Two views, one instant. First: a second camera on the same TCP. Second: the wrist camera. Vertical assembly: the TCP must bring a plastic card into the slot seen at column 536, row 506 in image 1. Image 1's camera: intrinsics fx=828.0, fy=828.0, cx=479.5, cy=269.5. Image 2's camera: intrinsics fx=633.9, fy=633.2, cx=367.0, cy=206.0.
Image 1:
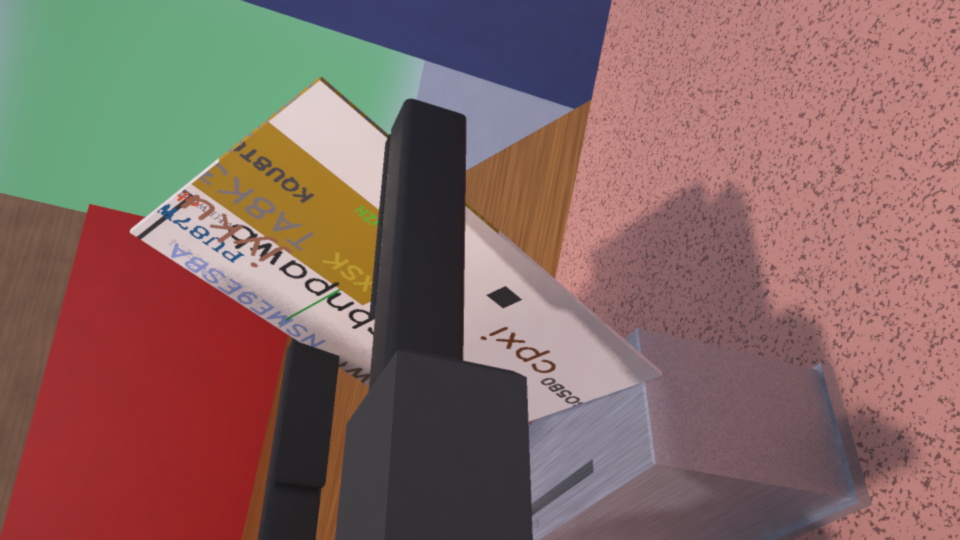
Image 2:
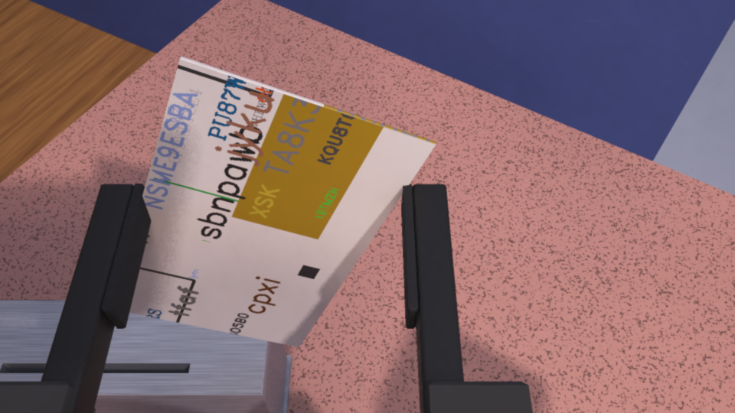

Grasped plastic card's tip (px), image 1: x=552, y=412
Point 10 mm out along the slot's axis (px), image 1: x=498, y=500
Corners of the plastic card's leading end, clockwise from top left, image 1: x=465, y=440, x=656, y=374, x=656, y=378, x=464, y=444
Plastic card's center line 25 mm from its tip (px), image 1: x=472, y=353
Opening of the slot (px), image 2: x=95, y=368
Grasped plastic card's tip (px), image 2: x=209, y=328
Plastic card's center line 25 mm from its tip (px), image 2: x=233, y=278
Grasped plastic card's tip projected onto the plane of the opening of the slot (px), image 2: x=219, y=346
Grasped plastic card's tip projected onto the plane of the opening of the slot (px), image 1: x=608, y=422
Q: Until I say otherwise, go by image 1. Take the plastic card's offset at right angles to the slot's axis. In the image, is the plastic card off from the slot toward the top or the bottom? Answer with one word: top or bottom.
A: top
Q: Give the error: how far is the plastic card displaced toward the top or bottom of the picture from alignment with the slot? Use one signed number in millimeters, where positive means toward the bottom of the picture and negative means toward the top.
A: -21.2 mm
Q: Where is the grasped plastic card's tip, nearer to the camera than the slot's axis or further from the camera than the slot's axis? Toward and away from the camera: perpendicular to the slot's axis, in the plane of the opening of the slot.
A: Nearer
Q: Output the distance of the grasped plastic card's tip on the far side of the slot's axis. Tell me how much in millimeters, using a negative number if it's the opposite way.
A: -29.8
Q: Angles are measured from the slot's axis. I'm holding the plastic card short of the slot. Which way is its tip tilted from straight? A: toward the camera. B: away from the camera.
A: B
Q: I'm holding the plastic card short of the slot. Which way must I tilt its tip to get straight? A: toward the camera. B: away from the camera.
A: A
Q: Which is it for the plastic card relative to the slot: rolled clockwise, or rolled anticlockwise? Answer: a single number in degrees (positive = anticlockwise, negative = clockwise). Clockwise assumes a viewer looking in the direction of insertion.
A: 0
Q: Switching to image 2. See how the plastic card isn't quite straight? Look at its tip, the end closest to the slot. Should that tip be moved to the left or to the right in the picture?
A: Right
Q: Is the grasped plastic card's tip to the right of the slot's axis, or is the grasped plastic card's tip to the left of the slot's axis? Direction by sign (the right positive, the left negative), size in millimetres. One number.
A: 35.9
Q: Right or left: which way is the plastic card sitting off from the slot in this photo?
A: right
